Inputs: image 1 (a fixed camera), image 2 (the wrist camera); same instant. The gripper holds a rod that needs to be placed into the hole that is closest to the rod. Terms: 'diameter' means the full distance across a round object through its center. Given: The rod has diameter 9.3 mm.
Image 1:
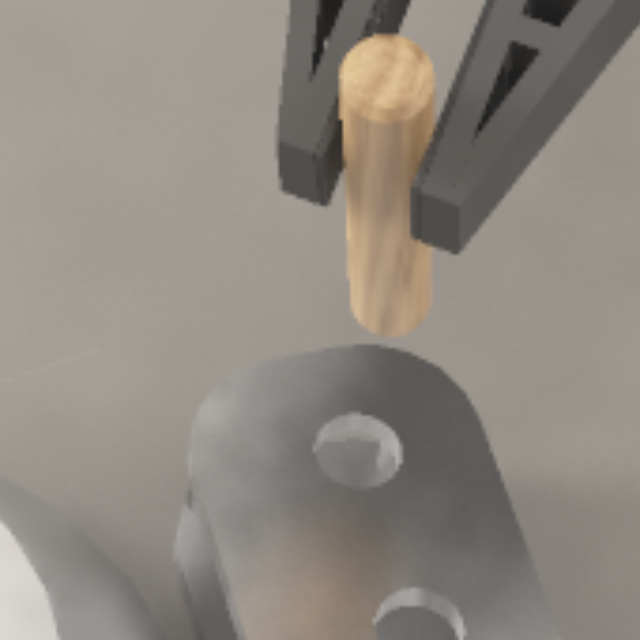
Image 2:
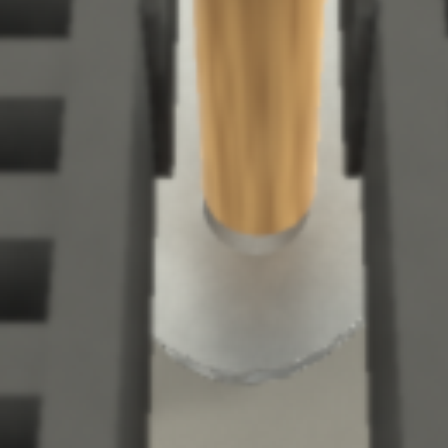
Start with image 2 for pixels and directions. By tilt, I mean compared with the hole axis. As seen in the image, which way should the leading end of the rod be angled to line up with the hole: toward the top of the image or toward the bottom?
top
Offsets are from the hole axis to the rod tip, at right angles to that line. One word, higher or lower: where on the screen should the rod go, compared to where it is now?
higher
